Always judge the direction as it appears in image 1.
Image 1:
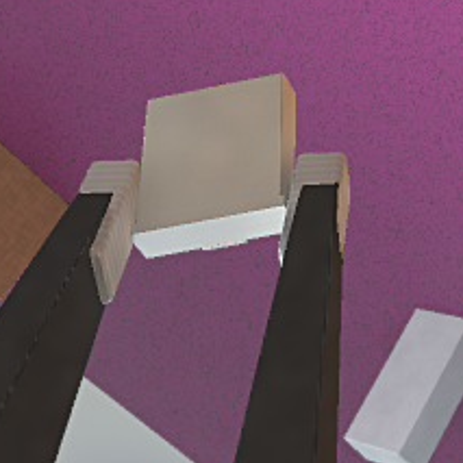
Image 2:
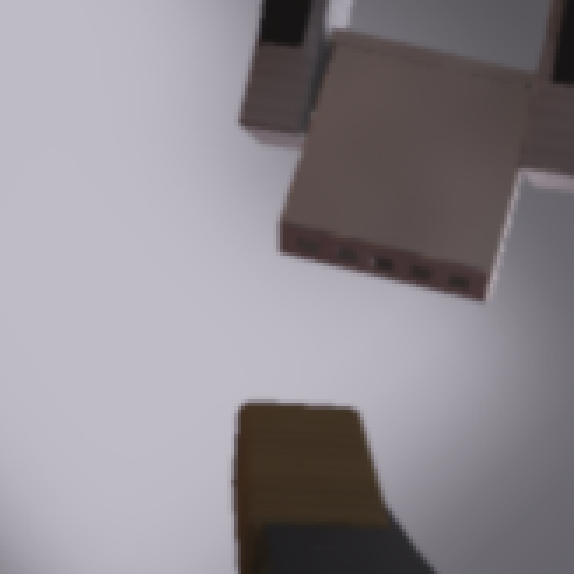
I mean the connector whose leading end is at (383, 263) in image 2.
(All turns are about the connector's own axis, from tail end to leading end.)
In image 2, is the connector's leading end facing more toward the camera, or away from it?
toward
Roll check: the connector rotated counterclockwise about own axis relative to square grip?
yes
